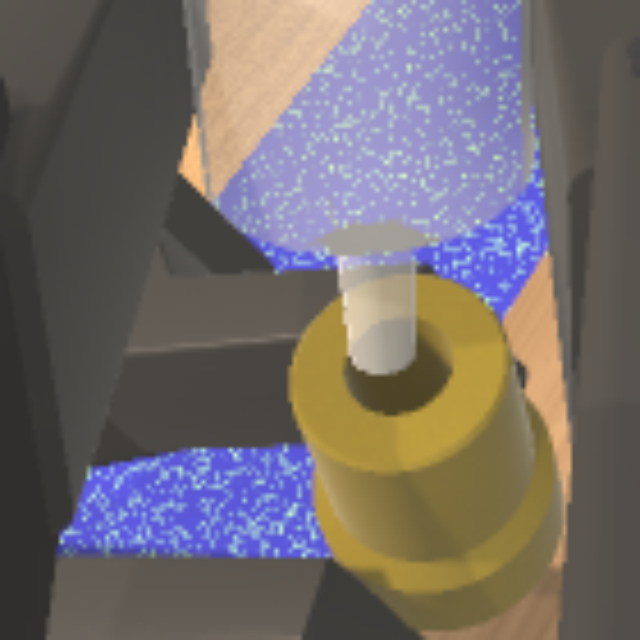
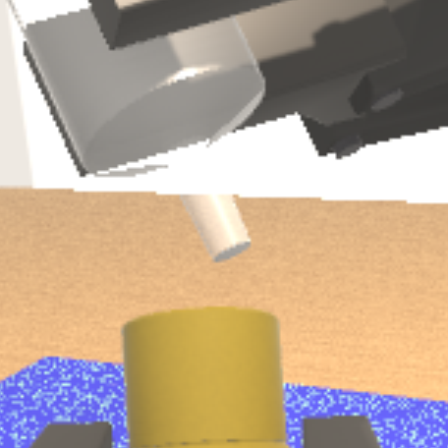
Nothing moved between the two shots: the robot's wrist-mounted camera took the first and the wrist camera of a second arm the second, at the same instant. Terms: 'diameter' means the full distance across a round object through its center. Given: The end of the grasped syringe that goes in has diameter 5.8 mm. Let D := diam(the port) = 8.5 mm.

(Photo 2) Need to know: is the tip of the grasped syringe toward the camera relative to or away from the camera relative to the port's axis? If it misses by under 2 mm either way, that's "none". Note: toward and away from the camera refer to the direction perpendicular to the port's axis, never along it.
none
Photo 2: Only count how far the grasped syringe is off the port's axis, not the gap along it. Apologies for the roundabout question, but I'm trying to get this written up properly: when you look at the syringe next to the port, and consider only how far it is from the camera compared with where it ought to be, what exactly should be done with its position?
Move it closer to the camera
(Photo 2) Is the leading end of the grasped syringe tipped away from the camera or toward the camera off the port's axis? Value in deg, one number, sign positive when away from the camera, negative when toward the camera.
-1
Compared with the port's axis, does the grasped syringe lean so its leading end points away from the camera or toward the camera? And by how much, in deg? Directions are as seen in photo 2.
Toward, 1°
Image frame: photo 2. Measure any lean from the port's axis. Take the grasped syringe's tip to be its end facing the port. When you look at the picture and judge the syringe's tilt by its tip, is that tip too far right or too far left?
The tip is too far right.
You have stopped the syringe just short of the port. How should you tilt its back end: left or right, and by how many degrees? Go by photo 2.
Right, 21°
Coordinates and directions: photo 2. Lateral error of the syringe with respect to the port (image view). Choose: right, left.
Right
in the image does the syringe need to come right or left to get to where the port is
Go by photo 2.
left
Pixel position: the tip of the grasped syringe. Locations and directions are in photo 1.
(383, 354)
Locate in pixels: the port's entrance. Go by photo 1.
(398, 365)
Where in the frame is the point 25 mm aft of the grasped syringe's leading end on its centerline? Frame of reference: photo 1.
(359, 37)
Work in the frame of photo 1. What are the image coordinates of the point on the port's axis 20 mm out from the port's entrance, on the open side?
(345, 200)
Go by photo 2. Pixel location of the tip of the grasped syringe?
(232, 251)
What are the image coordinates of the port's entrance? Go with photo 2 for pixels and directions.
(200, 322)
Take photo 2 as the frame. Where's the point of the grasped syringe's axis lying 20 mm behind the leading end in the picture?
(158, 91)
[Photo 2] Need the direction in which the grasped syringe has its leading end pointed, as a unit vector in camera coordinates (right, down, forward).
[0.42, 0.91, -0.05]
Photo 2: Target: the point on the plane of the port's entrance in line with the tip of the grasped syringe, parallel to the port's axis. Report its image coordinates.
(236, 322)
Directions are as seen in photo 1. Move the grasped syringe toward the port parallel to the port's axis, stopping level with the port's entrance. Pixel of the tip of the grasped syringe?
(403, 414)
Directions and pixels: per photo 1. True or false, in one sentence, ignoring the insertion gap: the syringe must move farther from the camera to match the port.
True, it must move farther from the camera.
